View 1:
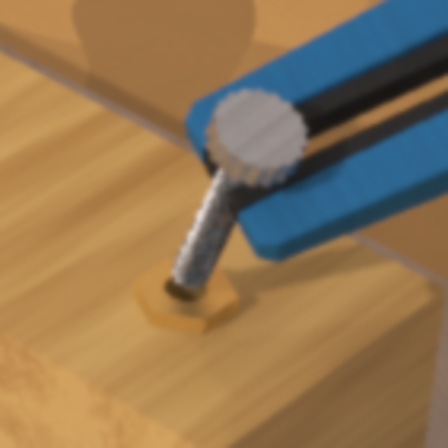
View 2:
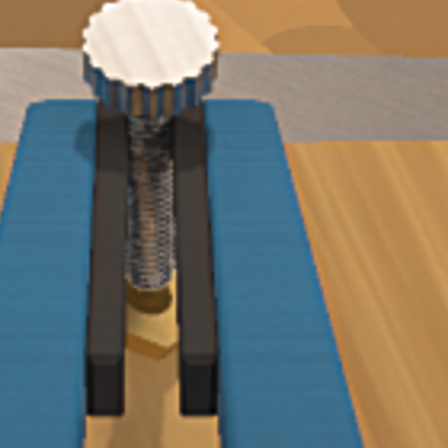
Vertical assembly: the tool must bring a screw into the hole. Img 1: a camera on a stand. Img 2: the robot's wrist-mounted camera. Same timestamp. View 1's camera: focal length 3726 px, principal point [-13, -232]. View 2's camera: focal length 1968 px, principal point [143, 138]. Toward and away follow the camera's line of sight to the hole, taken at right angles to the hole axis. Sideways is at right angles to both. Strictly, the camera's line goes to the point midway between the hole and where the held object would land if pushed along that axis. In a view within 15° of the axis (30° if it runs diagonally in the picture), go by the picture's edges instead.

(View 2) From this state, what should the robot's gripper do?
Tilt the screw's top 19.5° right and 9.4° to the far side, pivoting on its leading end. Shift the screw 0.5 mm right. Then push it straight in.
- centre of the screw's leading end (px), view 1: [190, 274]
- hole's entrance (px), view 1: [186, 288]
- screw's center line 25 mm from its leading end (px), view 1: [258, 132]
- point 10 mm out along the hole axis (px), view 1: [193, 208]
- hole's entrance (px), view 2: [145, 291]
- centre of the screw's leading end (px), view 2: [149, 273]
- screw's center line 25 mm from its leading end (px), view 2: [150, 45]
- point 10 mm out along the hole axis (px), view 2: [193, 214]
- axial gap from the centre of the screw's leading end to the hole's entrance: 2.2 mm
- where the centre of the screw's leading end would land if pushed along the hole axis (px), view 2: [139, 289]
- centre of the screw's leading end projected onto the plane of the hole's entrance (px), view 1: [188, 291]
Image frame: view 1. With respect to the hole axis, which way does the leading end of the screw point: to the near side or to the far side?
far side
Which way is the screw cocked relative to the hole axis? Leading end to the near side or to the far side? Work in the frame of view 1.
far side
